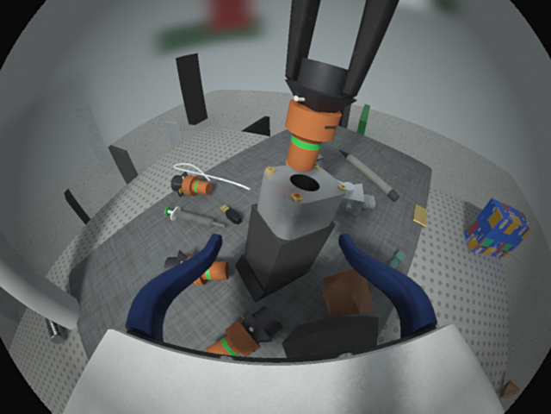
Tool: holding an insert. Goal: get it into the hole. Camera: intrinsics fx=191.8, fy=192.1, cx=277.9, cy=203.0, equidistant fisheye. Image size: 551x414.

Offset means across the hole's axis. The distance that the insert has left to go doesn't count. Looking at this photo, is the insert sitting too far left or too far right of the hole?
It's sitting too far left.
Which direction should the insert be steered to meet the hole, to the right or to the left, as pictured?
It should be steered to the right.
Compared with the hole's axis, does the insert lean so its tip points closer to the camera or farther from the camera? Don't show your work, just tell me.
farther
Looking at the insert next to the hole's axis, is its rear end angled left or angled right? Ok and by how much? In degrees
1° left
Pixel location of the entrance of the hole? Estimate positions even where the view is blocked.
(304, 182)
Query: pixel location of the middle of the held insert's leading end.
(300, 163)
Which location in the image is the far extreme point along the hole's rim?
(306, 175)
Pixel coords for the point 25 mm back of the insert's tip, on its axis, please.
(310, 128)
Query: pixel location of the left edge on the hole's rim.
(290, 177)
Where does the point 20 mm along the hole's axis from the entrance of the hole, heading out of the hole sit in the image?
(314, 155)
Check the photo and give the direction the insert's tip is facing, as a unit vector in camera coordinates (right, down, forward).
[-0.16, 0.70, 0.70]
